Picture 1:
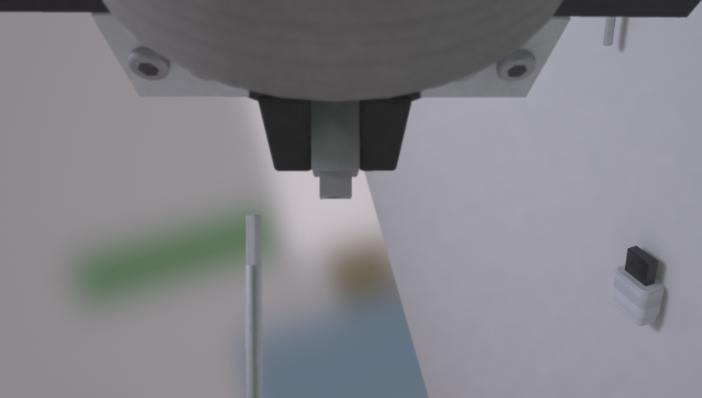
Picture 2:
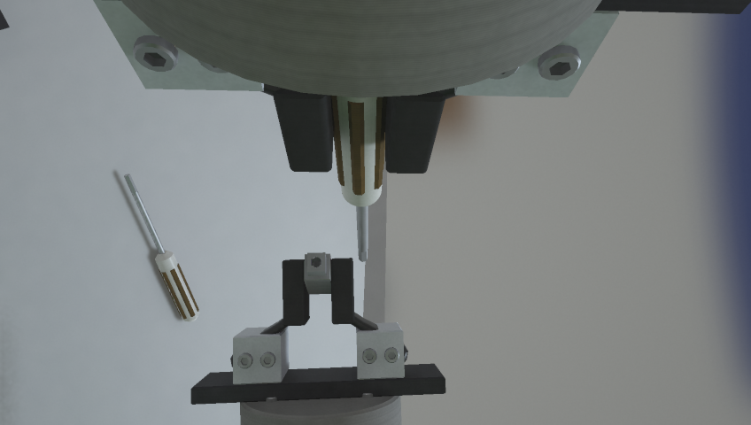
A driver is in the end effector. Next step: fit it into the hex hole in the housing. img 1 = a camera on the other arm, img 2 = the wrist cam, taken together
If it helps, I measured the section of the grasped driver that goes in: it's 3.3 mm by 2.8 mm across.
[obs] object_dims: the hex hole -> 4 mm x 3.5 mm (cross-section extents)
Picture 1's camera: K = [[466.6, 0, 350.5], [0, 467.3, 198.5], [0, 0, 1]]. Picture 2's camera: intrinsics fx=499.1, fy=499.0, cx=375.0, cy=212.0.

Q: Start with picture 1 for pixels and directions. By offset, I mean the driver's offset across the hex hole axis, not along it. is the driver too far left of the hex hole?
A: yes
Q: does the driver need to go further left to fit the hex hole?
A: no
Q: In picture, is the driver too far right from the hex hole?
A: No
